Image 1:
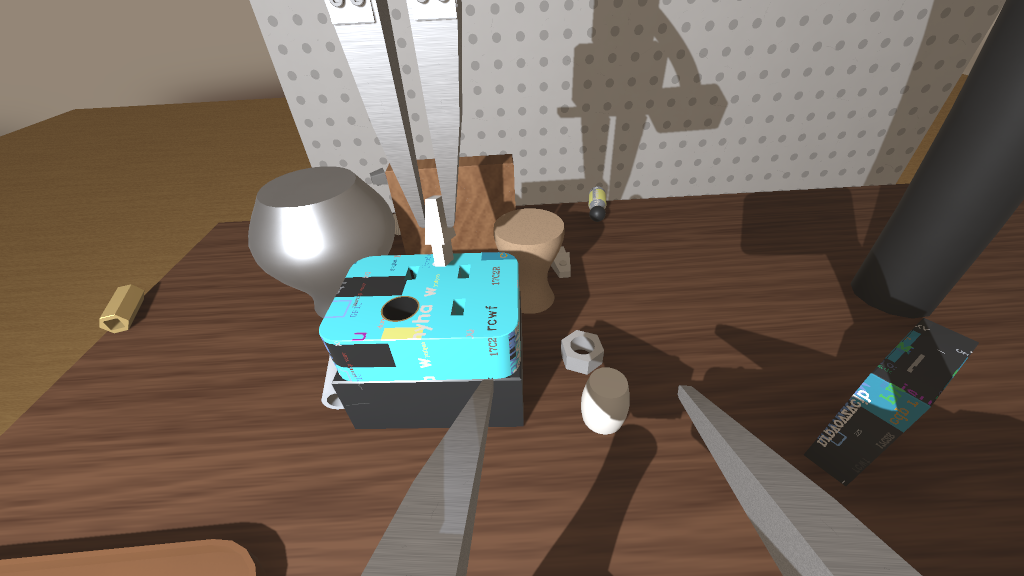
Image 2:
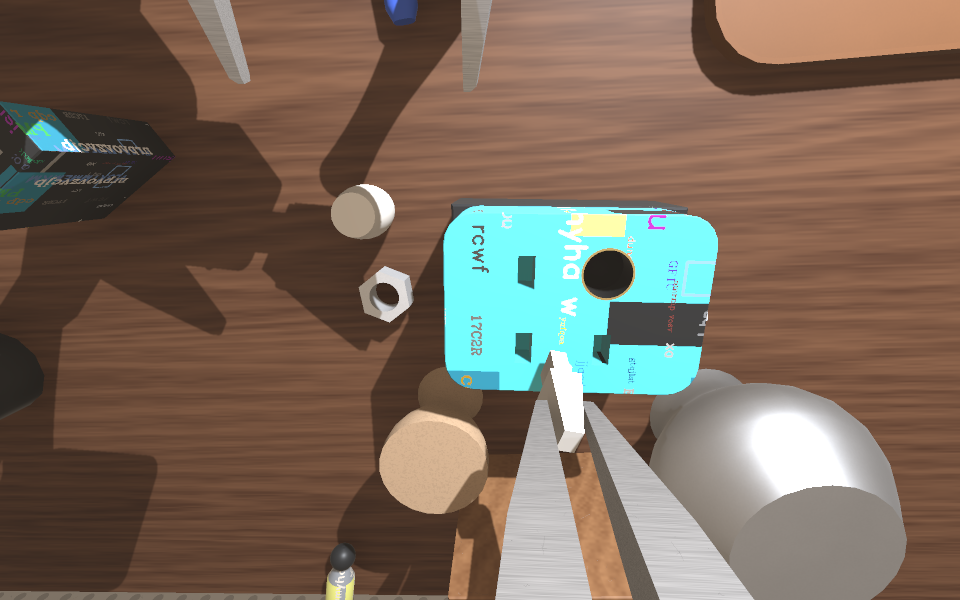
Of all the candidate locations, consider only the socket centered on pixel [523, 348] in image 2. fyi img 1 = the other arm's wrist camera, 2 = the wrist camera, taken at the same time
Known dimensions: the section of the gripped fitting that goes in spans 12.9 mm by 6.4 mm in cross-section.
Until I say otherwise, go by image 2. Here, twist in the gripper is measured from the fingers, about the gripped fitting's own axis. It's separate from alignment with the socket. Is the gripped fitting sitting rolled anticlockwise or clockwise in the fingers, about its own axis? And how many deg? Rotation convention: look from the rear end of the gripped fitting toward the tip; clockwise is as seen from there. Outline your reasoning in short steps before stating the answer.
Across its tip, its midline runs from [545, 361] to [560, 364]
Square in the fingers, that would run from [545, 363] to [560, 363]
So it's rolled about 13° clockwise
Final answer: clockwise, 13 degrees

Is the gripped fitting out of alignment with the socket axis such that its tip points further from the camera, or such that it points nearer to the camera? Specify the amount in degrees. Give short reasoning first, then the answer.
If it were straight, the gripped fitting would be seen about 25° from end-on
It's seen about 41° from end-on
Its rear end leans 41 - 25 = 16° further from the camera, so its tip points nearer to the camera
Final answer: nearer, 16 degrees

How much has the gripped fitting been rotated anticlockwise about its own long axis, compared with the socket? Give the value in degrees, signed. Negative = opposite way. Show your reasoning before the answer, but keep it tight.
Across its tip, its midline runs from [545, 361] to [560, 364]
Matched to the socket, that would run from [545, 363] to [560, 363]
So it's rolled about 13° clockwise
Final answer: -13

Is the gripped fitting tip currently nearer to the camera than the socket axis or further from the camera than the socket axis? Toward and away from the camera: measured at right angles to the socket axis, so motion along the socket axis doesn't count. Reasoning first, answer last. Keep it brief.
Image 2: tip at [552, 363], socket at [523, 348]
Image 1: tip at [444, 262], socket at [464, 271]
Let g be the gap along the axis, d the offset away from image 2's camera, and s the offset to the right in image 2
s ≈ 10.4 mm
In image 2 it looks 7.0 mm out along the axis: 0.39 g + 0.92 d - 0.07 s = 7.0
In image 1 it looks 6.7 mm out along the axis: 0.8 g + 0.6 d - 0.02 s = 6.7
Solving: g = 3.4 mm, d = 6.9 mm
Final answer: further
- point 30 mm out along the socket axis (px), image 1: [457, 227]
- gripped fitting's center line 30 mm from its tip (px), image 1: [436, 212]
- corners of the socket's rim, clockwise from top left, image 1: [459, 264], [470, 264], [468, 278], [457, 278]
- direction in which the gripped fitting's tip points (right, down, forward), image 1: [0.09, 0.91, 0.40]
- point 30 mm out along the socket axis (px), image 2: [527, 383]
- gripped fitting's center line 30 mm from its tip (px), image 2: [565, 421]
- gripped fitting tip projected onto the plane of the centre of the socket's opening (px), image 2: [551, 359]
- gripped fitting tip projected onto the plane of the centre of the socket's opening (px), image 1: [445, 267]
